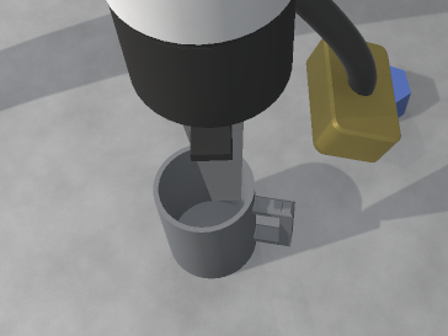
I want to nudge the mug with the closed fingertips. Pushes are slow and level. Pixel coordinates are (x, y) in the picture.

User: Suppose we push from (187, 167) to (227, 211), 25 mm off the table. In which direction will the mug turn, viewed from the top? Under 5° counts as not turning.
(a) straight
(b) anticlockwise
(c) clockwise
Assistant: c
